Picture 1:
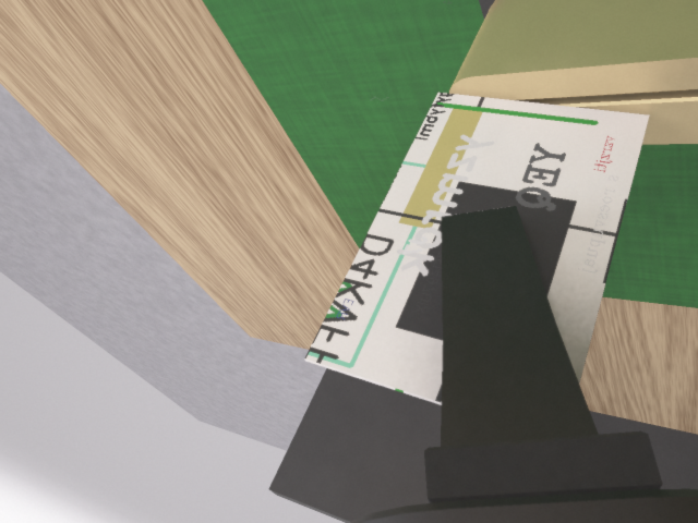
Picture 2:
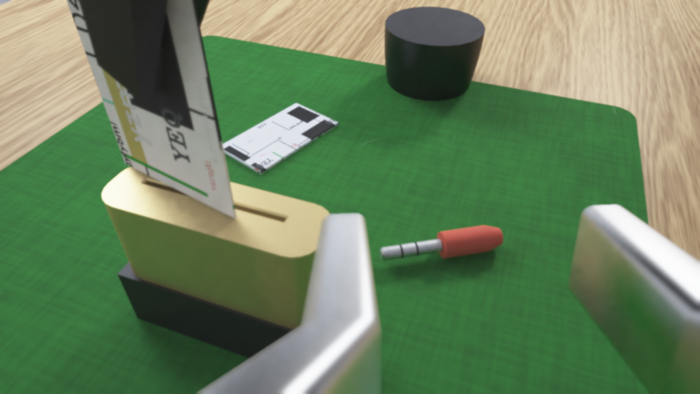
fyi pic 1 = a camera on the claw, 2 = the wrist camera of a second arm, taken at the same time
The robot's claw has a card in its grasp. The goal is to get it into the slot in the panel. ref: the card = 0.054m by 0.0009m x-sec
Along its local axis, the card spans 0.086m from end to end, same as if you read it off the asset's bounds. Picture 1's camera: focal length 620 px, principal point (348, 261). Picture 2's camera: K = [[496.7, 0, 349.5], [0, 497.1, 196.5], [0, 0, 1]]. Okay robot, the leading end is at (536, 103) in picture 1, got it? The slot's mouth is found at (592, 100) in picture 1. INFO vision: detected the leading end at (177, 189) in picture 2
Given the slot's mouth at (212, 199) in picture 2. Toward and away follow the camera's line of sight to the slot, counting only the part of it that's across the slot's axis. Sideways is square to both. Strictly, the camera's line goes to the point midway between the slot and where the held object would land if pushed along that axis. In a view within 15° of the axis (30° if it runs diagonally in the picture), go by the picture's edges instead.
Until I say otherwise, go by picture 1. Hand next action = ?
Twist the card 12 degrees counterclockwise, as seen from its back end. Shift the card 13 mm right and 6 mm to the near side. Then guide it straight in.
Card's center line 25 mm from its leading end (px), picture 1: (509, 173)
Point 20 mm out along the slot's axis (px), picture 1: (573, 158)
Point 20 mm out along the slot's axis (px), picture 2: (201, 151)
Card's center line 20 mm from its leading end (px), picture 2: (164, 141)
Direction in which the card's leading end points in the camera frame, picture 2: [-0.01, 0.75, 0.66]
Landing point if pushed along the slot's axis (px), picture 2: (177, 189)
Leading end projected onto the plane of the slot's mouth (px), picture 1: (537, 103)
